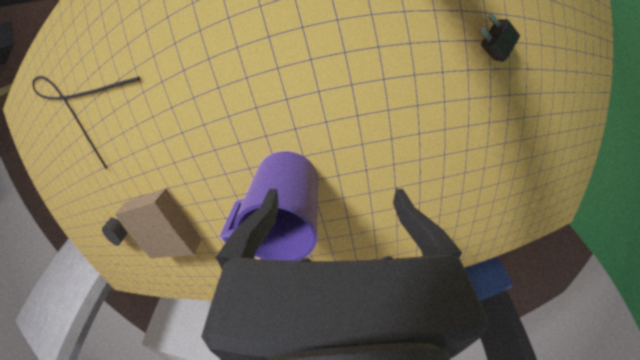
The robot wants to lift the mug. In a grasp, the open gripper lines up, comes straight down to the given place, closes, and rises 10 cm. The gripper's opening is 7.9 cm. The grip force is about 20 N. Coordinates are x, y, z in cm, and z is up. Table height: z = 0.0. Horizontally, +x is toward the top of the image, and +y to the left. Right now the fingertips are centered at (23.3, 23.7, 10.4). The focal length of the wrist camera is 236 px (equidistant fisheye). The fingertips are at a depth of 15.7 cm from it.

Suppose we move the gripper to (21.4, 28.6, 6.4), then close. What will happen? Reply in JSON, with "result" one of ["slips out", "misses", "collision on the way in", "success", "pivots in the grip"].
{"result": "slips out"}
